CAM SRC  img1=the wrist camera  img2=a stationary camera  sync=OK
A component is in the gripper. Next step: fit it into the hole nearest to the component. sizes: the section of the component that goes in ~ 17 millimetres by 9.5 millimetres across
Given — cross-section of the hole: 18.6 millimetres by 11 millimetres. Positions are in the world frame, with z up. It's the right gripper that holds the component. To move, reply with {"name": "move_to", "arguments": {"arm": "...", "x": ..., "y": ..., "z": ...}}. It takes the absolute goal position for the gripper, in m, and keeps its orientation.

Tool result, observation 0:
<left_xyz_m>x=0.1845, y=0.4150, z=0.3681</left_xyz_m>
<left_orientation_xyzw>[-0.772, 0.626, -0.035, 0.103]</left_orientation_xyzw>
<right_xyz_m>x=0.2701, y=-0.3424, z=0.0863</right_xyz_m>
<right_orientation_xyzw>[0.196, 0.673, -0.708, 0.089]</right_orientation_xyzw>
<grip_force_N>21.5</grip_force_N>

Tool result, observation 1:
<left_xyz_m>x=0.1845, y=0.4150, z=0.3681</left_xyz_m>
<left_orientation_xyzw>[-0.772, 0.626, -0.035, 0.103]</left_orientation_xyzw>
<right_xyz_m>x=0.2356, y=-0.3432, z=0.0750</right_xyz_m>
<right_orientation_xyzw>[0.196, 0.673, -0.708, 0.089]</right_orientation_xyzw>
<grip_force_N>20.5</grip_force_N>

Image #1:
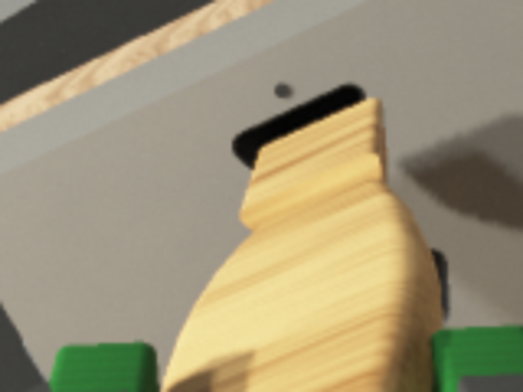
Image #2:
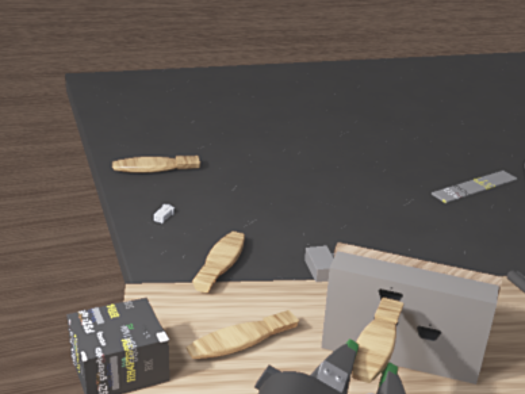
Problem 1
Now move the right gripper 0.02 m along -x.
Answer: {"name": "move_to", "arguments": {"arm": "right", "x": 0.2156, "y": -0.3432, "z": 0.0750}}
